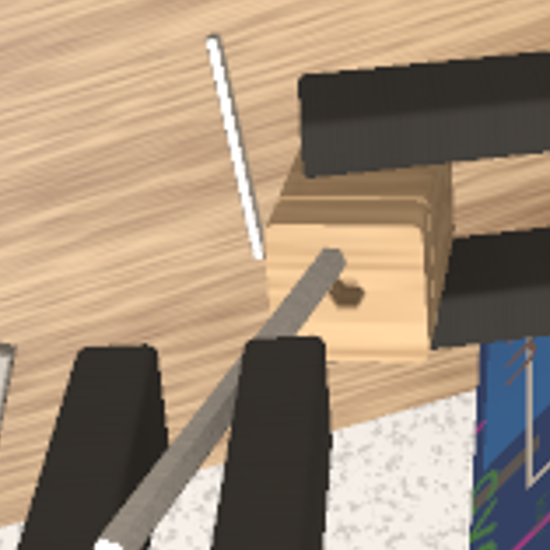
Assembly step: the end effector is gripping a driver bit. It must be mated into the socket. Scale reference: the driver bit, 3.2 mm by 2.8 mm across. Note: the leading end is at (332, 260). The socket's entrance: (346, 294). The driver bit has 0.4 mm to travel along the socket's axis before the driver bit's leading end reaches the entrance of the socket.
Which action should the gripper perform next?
Swing the driver bit's back end 10.1° to the right and 4.0° away from the viewer, pivoting on its leading end. Shift the driver bit 2.4 mm to the right and 3.5 mm away from the viewer. Then slide it straight in.

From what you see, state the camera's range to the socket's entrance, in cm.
17.2 cm

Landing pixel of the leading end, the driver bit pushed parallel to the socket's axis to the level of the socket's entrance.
(333, 258)

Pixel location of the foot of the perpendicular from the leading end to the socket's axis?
(346, 296)
